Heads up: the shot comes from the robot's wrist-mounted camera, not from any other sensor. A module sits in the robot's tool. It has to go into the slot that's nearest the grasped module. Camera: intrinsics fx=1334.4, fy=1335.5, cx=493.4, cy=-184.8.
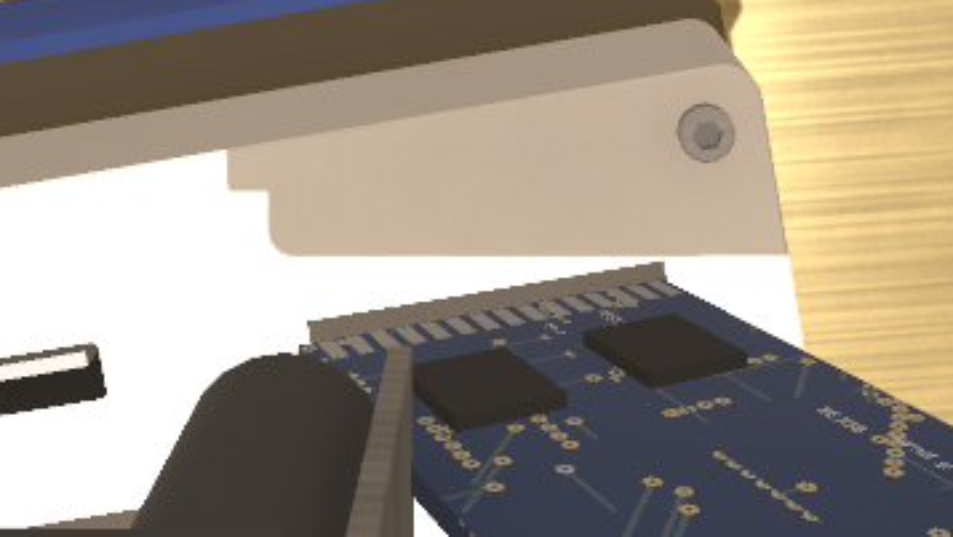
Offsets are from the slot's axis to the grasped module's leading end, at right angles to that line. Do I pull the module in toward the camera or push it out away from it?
Push it out away from the camera, 5 mm.
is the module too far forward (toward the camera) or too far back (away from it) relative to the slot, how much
too far forward, 5 mm
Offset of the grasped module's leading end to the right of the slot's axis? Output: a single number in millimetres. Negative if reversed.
0
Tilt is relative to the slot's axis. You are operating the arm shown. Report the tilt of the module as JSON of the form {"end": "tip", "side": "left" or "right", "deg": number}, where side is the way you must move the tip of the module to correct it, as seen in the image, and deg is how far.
{"end": "tip", "side": "right", "deg": 25.9}
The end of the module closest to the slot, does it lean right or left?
It leans left.
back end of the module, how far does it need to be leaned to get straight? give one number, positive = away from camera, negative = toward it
+5.1°
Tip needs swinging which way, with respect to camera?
Toward the camera.
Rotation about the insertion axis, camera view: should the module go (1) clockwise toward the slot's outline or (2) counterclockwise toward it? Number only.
2
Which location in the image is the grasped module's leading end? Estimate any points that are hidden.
[491, 319]
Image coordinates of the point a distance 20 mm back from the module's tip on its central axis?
[626, 415]
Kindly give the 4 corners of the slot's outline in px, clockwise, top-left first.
[306, 321], [664, 260], [668, 287], [311, 347]
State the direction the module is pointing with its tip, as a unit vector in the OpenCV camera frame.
[-0.43, 0.03, 0.90]
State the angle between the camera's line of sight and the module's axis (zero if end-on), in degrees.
31.2
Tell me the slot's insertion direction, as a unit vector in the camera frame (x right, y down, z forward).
[0.00, -0.04, 1.00]
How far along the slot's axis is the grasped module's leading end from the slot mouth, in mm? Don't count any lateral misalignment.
14 mm
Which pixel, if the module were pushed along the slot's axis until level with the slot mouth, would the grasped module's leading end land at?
[492, 251]
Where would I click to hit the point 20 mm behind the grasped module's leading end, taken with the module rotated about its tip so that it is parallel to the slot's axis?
[489, 454]
